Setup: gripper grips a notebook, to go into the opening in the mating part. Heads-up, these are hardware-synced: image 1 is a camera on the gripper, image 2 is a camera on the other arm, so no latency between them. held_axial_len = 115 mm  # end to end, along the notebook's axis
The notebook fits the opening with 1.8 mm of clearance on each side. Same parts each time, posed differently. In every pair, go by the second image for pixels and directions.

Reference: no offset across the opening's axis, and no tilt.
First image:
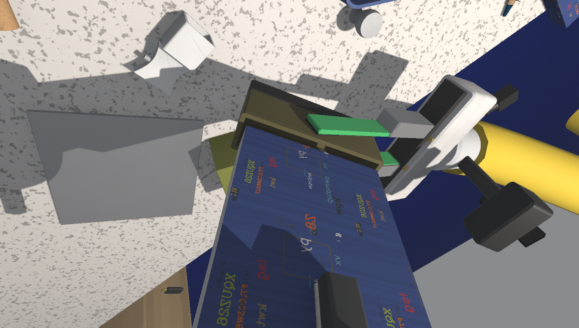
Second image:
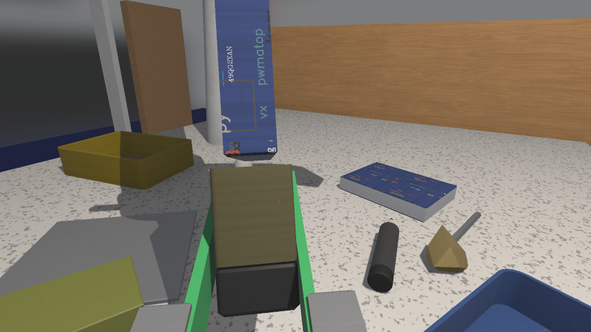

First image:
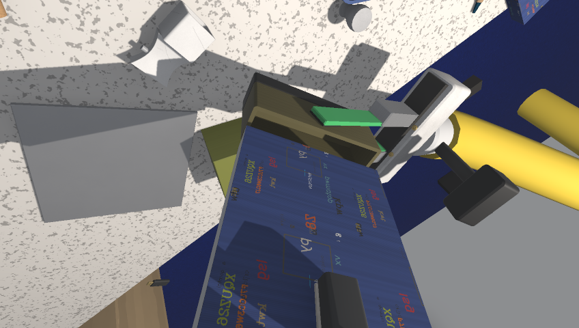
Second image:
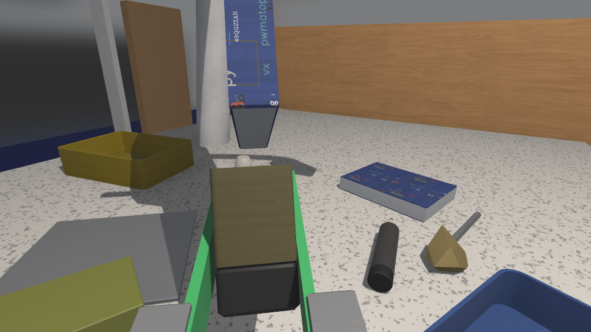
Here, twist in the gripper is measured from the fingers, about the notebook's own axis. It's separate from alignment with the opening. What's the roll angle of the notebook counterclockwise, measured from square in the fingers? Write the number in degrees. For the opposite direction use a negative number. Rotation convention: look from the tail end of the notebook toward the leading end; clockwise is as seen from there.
0
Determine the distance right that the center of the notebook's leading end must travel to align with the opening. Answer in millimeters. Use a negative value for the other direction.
-0.1
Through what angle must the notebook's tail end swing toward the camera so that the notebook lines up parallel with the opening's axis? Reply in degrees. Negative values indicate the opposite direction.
6
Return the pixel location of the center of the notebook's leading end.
(253, 133)
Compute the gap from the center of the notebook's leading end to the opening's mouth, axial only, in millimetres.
16.4 mm

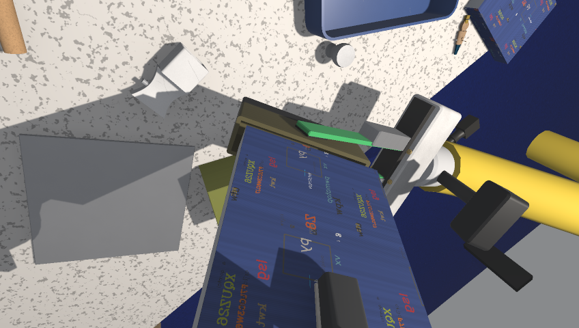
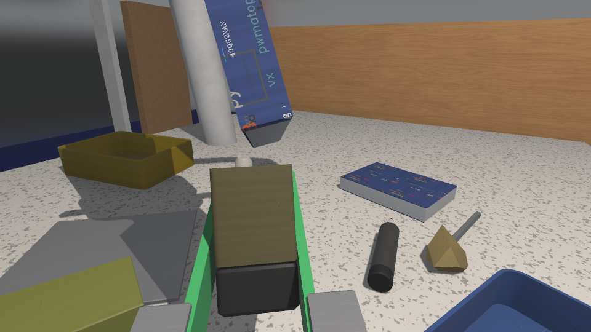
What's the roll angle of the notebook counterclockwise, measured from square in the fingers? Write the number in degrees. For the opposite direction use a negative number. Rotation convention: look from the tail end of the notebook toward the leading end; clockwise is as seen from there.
0
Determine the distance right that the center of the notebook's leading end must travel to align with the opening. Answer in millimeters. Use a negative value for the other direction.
-6.3
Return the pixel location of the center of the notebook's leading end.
(267, 137)
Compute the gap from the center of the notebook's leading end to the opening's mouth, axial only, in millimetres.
13.4 mm

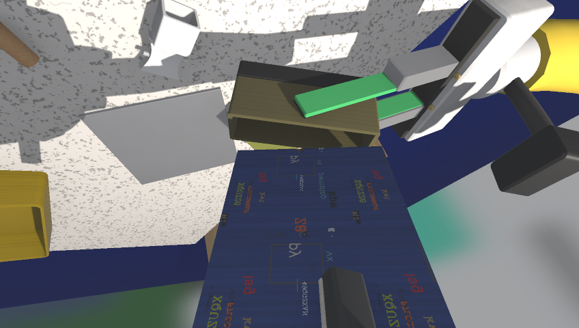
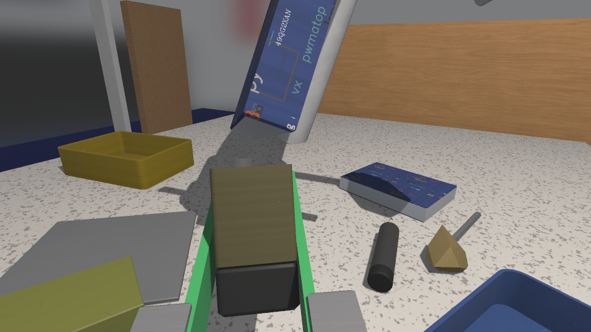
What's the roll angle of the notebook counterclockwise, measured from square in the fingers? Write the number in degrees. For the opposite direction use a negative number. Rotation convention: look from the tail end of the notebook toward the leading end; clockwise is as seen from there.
25
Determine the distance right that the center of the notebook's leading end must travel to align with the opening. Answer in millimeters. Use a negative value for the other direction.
0.3
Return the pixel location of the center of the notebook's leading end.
(253, 130)
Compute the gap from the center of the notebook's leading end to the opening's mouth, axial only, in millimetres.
16.5 mm

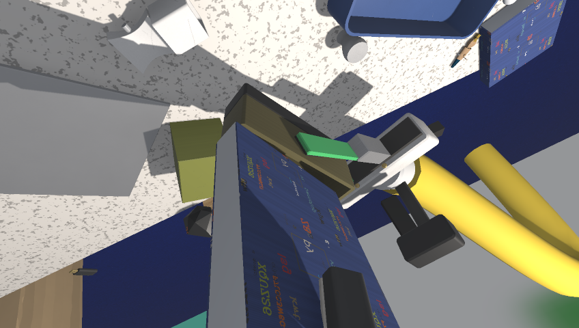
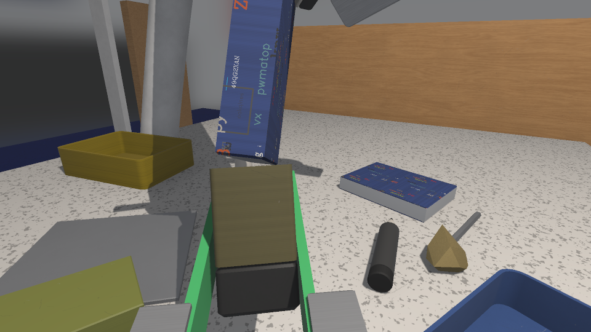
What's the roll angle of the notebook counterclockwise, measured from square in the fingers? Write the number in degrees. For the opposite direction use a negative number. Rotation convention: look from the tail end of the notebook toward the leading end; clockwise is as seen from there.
-23
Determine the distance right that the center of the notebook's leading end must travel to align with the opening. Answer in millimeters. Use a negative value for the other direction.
0.2
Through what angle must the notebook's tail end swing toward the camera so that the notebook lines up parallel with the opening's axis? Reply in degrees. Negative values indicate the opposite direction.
0
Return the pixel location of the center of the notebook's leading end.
(254, 161)
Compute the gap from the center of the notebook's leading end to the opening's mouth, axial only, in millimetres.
2.7 mm
